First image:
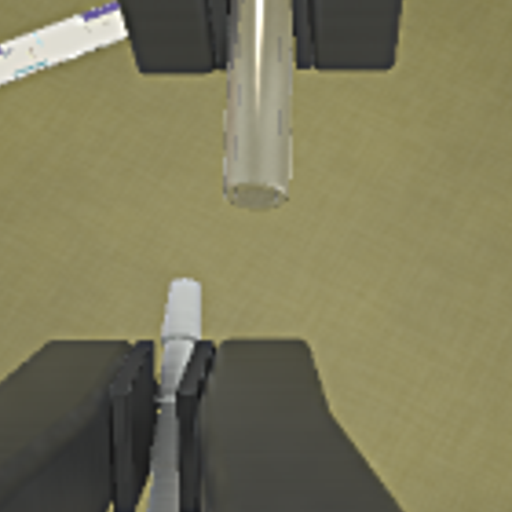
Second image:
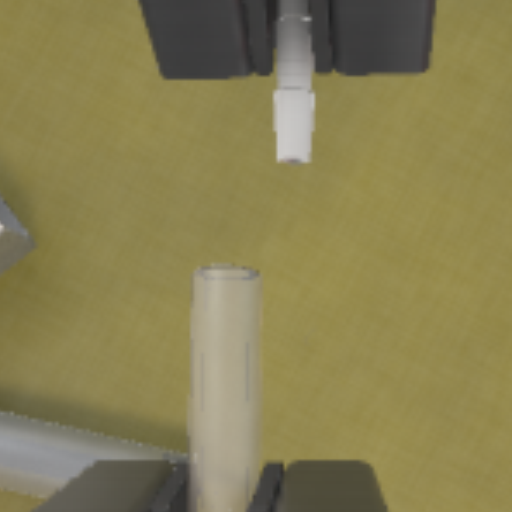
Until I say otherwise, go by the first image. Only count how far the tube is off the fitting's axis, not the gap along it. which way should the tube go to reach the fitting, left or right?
left

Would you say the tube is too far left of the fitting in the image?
No

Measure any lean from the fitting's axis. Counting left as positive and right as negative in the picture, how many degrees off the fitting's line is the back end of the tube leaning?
1.9°

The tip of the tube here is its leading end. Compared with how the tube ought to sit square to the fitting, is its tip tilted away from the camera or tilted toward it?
Away from the camera

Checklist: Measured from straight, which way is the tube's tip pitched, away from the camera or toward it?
The tip is pitched 8.5° away from the camera.

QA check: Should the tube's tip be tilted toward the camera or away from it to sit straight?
The tip should be tilted 8.5° toward the camera.
